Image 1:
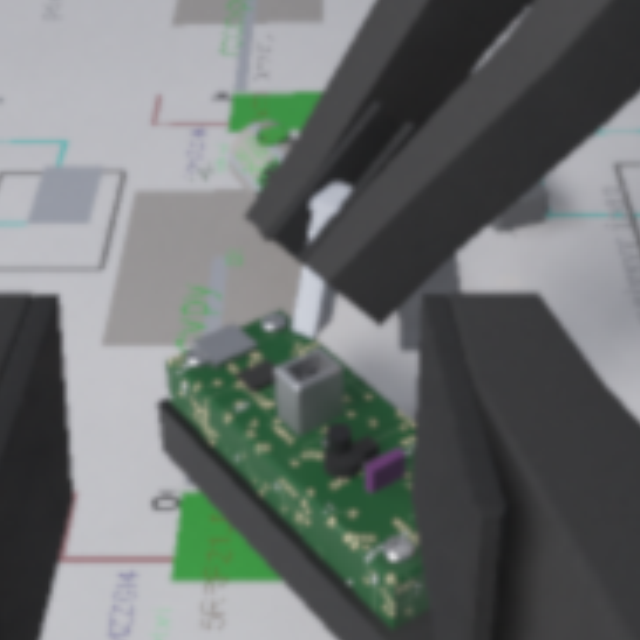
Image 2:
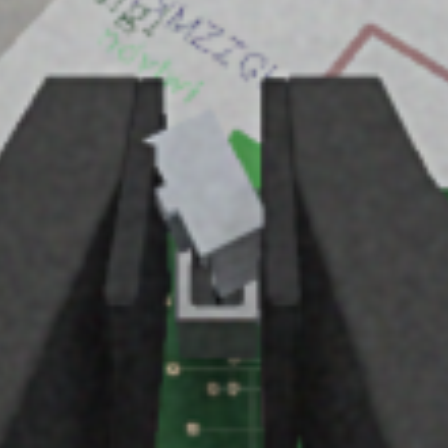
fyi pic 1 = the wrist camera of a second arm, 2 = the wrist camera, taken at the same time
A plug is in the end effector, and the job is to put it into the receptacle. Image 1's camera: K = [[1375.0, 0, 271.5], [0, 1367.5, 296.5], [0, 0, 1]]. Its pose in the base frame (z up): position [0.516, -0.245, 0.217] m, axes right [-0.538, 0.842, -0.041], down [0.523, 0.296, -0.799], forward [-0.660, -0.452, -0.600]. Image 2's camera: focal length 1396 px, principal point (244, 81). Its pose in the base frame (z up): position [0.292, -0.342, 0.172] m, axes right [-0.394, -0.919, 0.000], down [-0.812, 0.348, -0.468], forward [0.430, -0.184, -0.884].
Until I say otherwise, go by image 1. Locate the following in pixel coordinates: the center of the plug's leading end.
(311, 326)

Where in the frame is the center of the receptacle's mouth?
(308, 367)

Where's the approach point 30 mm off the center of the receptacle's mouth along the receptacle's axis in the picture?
(304, 244)

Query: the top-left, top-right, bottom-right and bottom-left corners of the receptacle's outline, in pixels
(283, 368), (318, 352), (334, 365), (299, 382)

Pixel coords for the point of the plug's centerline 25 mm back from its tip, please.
(333, 215)

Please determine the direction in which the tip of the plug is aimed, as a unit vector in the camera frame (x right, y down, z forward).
[-0.14, 0.84, 0.52]

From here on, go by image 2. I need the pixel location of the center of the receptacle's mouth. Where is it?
(217, 265)

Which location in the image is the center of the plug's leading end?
(225, 248)

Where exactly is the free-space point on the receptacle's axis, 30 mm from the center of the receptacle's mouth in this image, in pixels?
(211, 134)

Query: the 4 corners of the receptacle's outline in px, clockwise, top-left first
(191, 226), (244, 226), (245, 306), (189, 306)

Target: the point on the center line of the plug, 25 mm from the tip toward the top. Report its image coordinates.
(209, 192)

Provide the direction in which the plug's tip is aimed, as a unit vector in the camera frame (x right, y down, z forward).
[0.03, 0.28, 0.96]

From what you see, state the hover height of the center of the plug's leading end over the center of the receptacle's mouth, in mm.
9 mm

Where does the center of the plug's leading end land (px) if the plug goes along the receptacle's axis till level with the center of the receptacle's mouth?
(226, 281)

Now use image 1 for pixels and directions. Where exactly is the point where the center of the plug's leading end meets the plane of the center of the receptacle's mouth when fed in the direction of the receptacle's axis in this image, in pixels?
(313, 361)

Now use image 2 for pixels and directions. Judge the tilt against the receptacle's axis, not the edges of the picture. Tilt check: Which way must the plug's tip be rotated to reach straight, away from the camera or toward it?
The tip must be rotated 11° toward the camera.

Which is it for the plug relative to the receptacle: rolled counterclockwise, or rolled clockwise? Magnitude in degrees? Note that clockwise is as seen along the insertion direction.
counterclockwise, 26 degrees

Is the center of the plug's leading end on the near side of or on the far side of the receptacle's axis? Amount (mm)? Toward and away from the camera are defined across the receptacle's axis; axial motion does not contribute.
near side, 2 mm

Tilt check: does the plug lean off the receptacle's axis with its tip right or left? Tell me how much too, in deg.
right, 2 degrees

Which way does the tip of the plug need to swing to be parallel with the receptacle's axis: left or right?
left

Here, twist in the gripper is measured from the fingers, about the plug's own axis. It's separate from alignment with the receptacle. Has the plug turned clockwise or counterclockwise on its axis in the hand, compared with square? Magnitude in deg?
counterclockwise, 26 degrees
